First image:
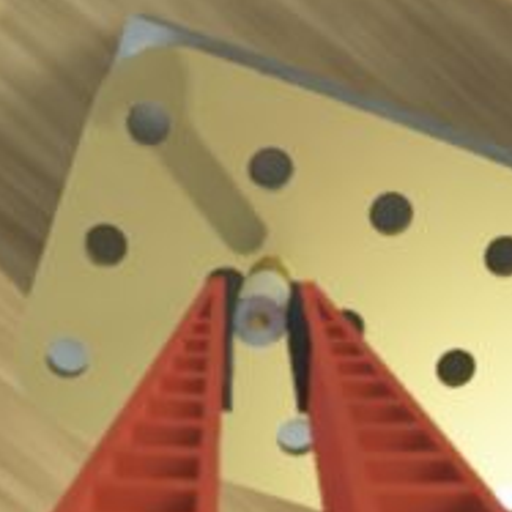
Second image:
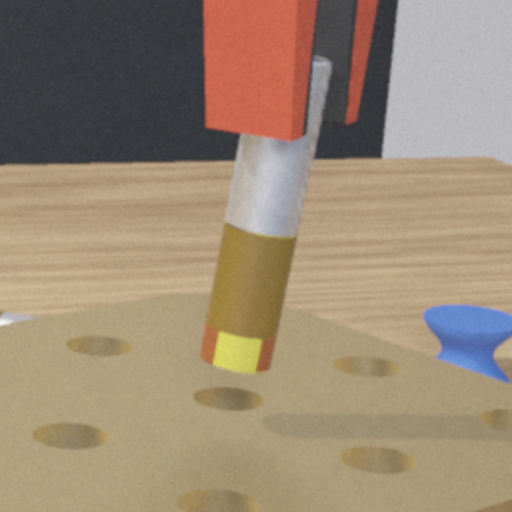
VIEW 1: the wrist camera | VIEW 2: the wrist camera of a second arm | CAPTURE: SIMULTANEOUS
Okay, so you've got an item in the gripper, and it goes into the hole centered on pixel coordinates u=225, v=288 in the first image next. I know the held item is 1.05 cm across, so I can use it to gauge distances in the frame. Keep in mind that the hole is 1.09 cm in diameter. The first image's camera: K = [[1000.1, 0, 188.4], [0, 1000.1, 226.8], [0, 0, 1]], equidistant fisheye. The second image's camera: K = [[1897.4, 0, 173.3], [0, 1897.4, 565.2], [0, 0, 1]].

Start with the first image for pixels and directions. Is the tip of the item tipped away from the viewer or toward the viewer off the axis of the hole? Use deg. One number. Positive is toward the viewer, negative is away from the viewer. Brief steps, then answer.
If it were straight, the item would be seen about 16° from end-on
It's seen about 11° from end-on
Its rear end leans 16 - 11 = 5° toward the viewer, so its tip points away from the viewer
Answer: -5
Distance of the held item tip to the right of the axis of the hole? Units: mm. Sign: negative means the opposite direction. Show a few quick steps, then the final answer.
Tip at (270,277), hole at (225,288)
Gap along the axis ≈ 9.3 mm
Pushed straight in, it lands at (268,266)
Its miss has a component of 44.4 px to the right
Scale that way ≈ 4.16 px/mm
Offset = 44.4 / 4.16 = 10.7 mm
Answer: +10.7
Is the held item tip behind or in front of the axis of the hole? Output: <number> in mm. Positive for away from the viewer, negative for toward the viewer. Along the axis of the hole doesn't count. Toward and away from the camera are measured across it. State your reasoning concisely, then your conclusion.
The first image: tip at (270,277), hole at (225,288)
The second image: tip at (234,363), hole at (228,398)
Let g be the gap along the axis, d the offset away from the first image's camera, and s the offset to the right in the first image
s ≈ 10.7 mm
In the first image it looks -2.7 mm out along the axis: 0.28 g + 0.96 d - 0.08 s = -2.7
In the second image it looks 5.1 mm out along the axis: 0.95 g + 0.12 d - 0.3 s = 5.1
Solving: g = 9.3 mm, d = -4.6 mm
Answer: -4.6
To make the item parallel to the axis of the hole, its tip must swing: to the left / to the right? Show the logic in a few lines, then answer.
Tip at (270,277)
30 mm back along its center line: (263,305)
If it were straight, that would be at (275,317)
The difference has a component of 11.9 px to the left
At about 4.96 px/mm, that's 11.9 / 4.96 = 2.4 mm
Its rear end leans asin(2.4 / 30) = 5° that way, so its tip points to the right
Answer: left
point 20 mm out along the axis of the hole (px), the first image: (225,313)
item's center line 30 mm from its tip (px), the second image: (275,156)
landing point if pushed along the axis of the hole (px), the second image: (229,424)
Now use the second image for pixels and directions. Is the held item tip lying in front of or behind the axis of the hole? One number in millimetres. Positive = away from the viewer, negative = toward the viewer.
-11.7
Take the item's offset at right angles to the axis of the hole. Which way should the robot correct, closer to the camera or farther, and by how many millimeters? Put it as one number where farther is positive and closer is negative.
+11.7 mm
